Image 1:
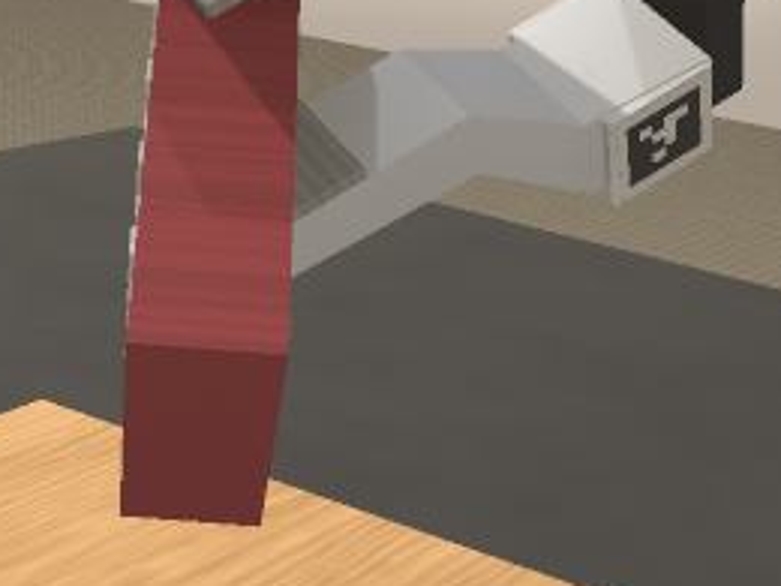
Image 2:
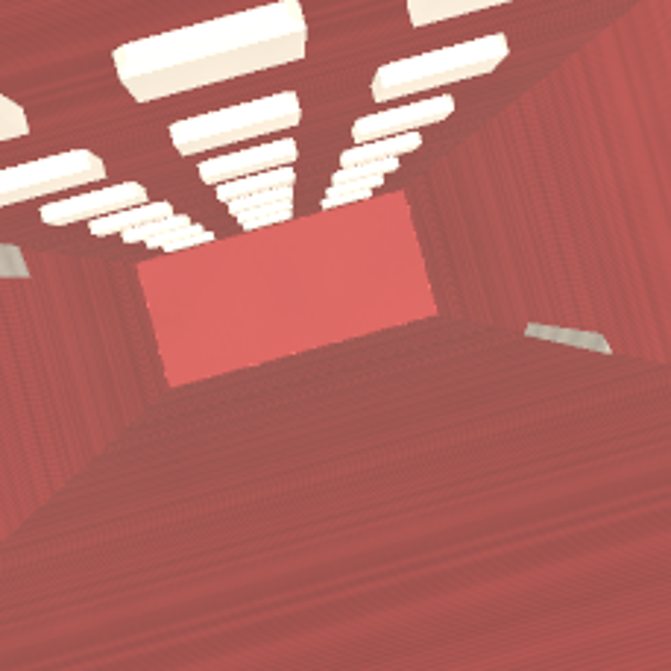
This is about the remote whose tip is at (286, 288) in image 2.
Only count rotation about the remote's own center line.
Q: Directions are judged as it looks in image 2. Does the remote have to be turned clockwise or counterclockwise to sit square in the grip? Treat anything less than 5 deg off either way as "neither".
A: clockwise
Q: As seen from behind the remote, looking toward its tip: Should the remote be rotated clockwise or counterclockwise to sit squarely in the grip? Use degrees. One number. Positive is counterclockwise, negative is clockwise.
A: -15.5
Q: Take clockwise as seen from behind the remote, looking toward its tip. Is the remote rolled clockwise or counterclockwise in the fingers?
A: counterclockwise
